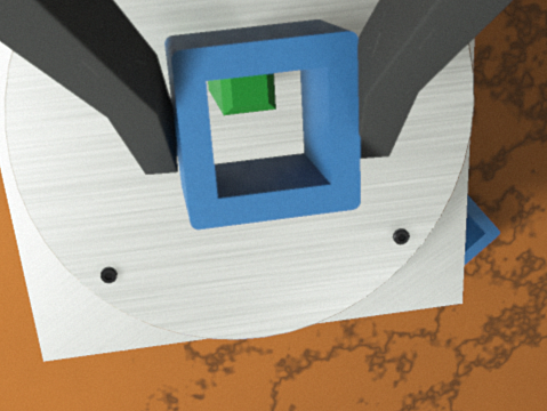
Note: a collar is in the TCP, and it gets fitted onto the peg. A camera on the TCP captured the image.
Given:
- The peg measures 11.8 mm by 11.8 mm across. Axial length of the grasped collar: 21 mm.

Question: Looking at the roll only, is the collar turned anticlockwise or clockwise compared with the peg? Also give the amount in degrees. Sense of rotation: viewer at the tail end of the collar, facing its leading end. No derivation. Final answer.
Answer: 0°

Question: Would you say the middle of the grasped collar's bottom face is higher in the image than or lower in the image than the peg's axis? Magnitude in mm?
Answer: 1 mm higher

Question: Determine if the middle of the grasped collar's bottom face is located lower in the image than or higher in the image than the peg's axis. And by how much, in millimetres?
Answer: 1 mm higher

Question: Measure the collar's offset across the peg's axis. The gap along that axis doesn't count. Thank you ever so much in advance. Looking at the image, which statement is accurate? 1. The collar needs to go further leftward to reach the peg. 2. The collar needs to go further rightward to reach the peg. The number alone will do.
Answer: 2
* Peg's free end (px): (249,87)
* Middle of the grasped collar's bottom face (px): (251,108)
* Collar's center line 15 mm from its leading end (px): (265,127)
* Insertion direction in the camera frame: [-0.12, -0.40, 0.91]
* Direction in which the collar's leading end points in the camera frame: [-0.12, -0.40, 0.91]

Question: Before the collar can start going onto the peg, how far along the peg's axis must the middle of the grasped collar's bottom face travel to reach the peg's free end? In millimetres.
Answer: Unclear when looking along the axis: probably 19 to 36 mm. A look from the side would settle it.
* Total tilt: 0°
